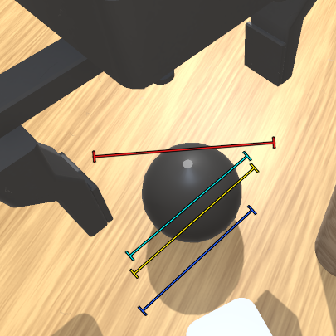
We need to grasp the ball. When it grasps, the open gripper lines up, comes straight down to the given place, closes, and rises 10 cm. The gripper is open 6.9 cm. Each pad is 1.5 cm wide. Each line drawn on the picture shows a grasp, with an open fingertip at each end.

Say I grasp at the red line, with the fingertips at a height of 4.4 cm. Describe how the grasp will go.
The fingers miss it, and close on air.
